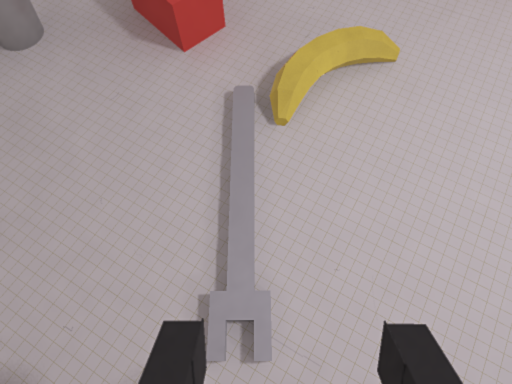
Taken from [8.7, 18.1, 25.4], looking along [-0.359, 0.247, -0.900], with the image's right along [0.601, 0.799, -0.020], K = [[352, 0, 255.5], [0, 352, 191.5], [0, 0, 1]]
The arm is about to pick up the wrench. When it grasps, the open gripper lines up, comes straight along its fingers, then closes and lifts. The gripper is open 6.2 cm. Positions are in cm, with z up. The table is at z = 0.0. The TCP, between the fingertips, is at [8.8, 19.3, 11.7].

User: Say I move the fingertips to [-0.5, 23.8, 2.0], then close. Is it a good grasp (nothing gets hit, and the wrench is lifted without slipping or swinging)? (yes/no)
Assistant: no
